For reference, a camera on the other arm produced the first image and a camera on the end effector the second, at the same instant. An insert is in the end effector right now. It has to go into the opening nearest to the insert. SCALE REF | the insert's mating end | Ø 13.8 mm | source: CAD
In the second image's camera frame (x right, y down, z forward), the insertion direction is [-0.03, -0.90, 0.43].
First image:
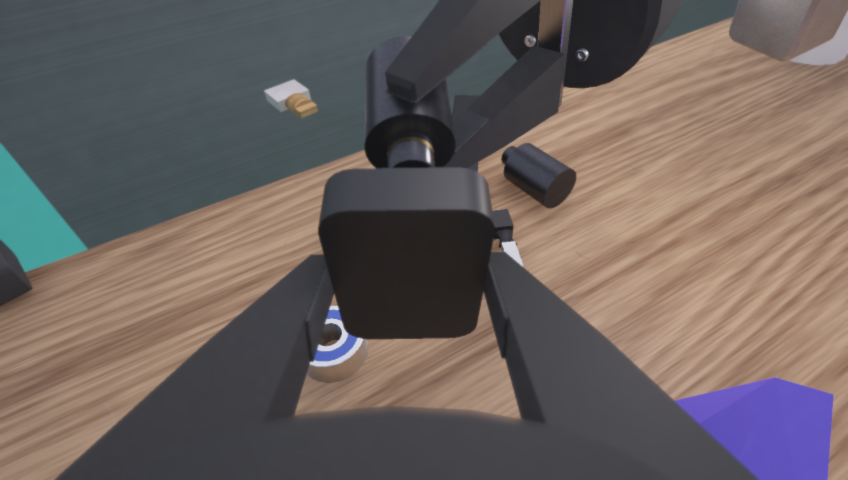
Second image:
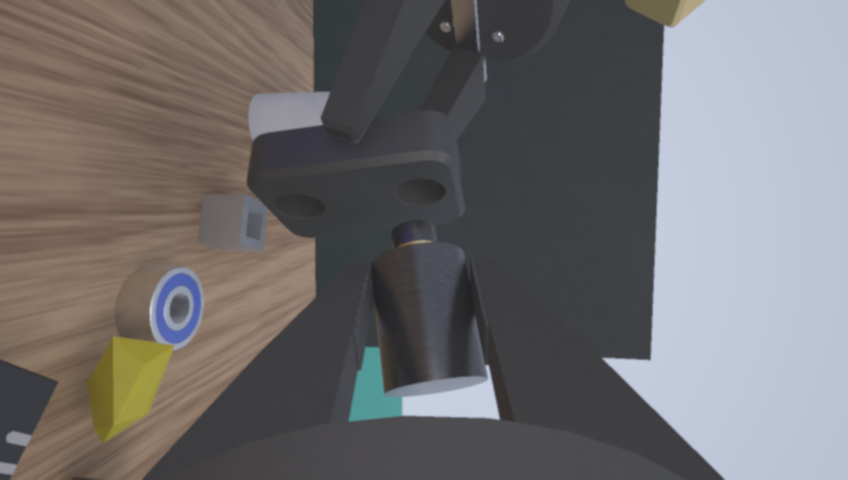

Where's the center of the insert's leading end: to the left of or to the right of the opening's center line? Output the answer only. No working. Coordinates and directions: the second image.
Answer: left
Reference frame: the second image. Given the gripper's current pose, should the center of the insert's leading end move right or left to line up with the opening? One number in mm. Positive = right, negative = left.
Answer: 3
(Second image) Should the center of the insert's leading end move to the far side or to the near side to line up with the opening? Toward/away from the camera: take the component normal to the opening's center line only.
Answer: near side
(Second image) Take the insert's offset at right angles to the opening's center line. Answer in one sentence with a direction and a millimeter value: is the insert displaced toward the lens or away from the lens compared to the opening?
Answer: It is displaced 2 mm away from the lens.
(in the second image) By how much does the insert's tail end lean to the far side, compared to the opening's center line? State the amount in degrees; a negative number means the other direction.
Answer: 1
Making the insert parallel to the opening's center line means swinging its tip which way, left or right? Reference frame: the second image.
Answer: right
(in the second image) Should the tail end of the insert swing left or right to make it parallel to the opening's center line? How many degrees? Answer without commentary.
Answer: 6 degrees left
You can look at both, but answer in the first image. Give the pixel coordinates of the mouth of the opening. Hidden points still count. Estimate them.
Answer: [417, 197]
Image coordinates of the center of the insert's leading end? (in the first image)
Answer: [411, 175]
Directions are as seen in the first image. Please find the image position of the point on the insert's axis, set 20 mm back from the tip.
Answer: [408, 126]
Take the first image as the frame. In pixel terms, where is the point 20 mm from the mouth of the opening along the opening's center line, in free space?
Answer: [416, 149]
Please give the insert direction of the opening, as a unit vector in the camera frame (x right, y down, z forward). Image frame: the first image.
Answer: [0.02, 0.78, -0.62]
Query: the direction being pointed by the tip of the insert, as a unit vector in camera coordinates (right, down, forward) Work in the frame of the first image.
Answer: [0.06, 0.84, -0.54]
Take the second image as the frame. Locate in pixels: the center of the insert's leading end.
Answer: [413, 230]
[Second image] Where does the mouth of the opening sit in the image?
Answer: [420, 193]
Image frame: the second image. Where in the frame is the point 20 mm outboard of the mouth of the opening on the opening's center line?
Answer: [422, 251]
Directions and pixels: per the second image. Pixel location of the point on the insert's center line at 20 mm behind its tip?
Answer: [422, 292]
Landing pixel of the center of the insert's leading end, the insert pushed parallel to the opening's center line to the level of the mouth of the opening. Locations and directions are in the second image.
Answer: [412, 196]
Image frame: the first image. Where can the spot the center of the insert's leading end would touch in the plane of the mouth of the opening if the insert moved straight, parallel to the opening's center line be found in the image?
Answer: [411, 204]
